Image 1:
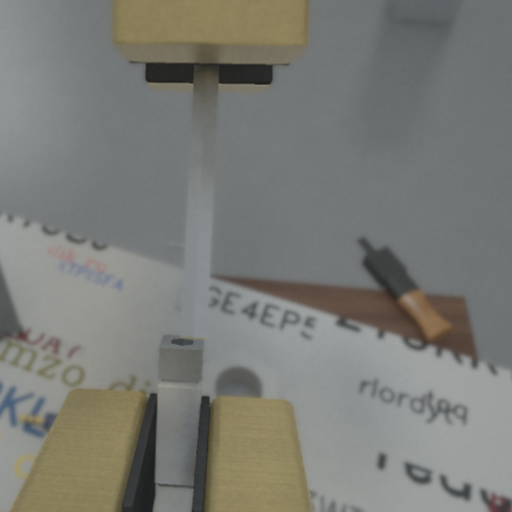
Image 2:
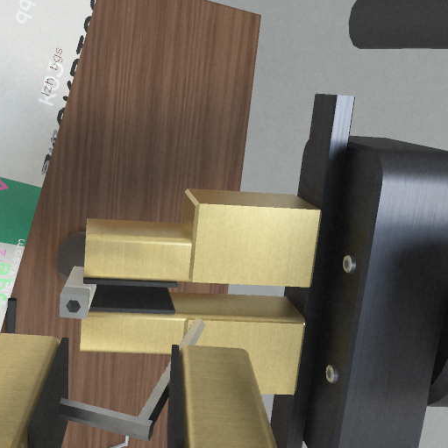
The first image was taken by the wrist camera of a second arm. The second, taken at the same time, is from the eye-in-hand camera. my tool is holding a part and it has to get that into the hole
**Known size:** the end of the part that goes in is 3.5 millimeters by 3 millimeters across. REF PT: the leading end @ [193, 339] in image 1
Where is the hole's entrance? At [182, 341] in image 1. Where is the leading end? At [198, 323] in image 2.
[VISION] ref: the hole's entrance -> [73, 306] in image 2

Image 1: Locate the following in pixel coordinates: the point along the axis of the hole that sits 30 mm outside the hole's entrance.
[189, 161]
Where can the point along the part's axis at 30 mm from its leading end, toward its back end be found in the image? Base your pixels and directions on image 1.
[205, 85]
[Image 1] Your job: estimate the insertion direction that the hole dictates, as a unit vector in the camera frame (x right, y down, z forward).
[-0.04, 1.00, 0.09]
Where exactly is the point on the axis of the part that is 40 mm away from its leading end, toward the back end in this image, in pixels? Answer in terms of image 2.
[152, 408]
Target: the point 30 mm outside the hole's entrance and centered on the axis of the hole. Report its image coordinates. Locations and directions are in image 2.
[51, 360]
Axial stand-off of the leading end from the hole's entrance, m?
0.0110 m
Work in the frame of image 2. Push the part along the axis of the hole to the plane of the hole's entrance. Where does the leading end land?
[196, 306]
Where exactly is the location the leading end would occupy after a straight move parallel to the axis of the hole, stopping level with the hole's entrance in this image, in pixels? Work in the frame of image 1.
[189, 433]
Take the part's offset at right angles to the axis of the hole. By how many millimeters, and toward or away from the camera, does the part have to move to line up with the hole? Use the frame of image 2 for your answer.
4.9 mm away from the camera.
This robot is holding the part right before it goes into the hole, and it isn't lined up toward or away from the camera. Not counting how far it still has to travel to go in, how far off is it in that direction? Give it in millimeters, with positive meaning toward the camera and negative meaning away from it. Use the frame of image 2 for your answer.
+4.9 mm
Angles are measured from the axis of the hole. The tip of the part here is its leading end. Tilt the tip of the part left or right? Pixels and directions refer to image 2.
Left
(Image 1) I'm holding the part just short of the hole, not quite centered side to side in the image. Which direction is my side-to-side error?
Rightward.
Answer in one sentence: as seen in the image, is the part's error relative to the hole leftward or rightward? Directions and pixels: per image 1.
Its error is rightward.
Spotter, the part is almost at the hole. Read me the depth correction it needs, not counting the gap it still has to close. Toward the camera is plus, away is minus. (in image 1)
-34.3 mm
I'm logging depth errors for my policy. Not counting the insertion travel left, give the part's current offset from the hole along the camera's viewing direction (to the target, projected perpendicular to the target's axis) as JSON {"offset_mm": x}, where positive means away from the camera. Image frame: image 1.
{"offset_mm": -34.3}
